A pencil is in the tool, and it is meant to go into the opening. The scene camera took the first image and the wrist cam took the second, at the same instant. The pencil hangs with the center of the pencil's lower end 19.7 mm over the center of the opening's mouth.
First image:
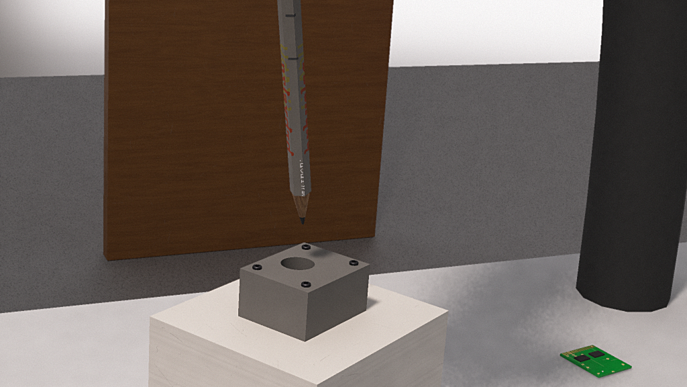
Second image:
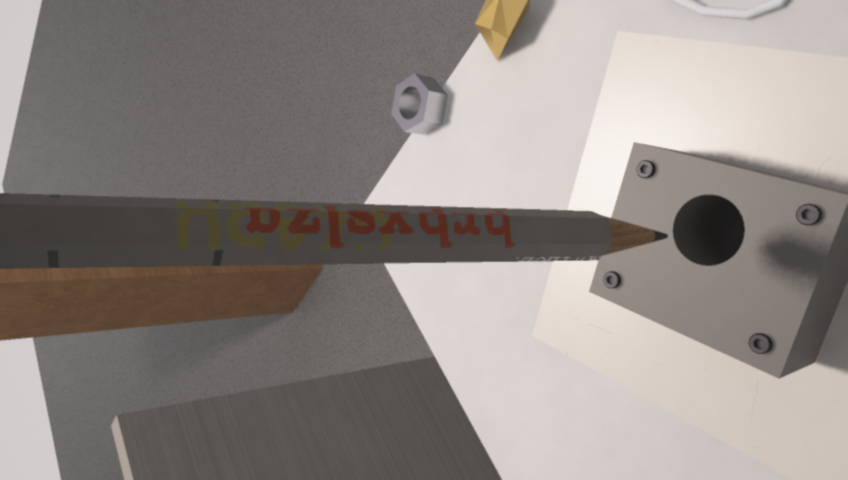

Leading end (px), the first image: [302, 223]
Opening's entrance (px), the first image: [297, 263]
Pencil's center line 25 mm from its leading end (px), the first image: [299, 178]
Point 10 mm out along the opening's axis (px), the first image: [298, 243]
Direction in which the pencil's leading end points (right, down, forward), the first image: [0.03, 0.83, 0.56]
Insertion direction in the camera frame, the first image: [-0.07, 0.95, 0.31]
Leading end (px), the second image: [666, 236]
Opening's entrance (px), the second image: [707, 230]
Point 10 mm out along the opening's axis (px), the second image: [687, 230]
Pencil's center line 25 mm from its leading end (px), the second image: [567, 235]
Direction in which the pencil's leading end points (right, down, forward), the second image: [0.90, 0.00, 0.44]
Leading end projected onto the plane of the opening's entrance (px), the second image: [707, 235]
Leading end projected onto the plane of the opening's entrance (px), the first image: [300, 263]

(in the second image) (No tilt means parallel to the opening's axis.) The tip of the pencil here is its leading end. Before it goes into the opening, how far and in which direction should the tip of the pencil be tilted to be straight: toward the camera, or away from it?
17° away from the camera

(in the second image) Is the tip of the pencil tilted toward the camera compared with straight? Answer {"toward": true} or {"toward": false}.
{"toward": true}

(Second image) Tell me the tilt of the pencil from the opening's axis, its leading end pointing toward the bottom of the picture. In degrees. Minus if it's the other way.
0

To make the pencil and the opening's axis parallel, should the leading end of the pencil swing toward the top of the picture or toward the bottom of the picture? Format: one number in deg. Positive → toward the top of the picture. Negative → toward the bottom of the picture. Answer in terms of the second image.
0

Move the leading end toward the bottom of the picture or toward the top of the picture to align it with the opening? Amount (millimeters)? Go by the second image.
1.3 mm up

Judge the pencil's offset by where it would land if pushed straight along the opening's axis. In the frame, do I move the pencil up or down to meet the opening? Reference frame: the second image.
up

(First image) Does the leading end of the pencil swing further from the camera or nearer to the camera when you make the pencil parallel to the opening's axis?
Nearer

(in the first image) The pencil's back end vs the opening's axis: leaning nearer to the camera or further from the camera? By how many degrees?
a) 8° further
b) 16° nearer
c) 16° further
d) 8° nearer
b
